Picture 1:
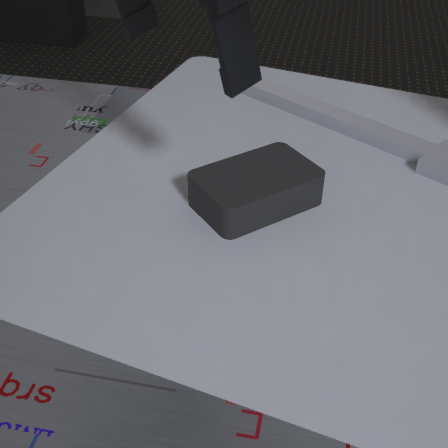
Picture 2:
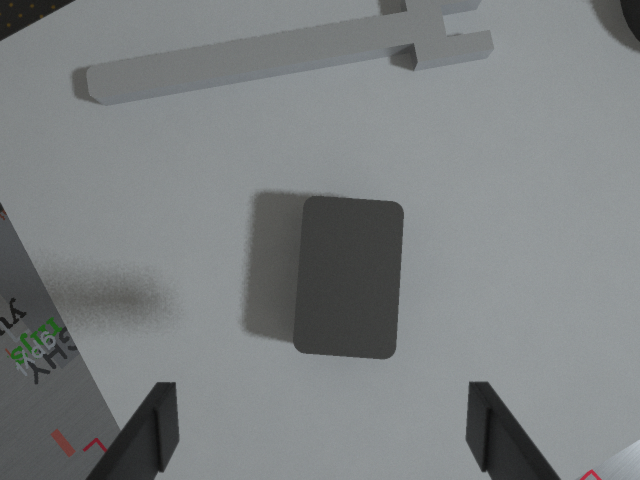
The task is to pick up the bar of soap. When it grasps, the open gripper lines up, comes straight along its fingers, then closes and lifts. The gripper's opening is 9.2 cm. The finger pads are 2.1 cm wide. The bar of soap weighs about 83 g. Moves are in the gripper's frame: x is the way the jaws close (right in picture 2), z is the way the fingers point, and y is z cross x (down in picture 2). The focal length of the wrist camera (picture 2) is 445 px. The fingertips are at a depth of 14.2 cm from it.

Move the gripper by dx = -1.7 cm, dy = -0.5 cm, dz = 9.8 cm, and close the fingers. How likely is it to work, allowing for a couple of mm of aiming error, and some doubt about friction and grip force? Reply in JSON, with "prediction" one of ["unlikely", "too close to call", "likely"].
{"prediction": "unlikely"}

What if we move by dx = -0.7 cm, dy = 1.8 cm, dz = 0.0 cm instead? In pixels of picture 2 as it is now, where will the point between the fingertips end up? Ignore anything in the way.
(301, 461)

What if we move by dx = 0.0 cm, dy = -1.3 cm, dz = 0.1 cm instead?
(322, 371)

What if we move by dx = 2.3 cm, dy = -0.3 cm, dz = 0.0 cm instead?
(394, 401)

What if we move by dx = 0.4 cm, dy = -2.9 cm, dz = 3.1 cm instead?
(331, 294)

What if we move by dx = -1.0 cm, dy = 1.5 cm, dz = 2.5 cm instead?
(296, 410)

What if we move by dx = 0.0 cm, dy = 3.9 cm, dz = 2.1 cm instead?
(322, 475)

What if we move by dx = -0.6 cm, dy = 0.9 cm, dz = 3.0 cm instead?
(306, 387)
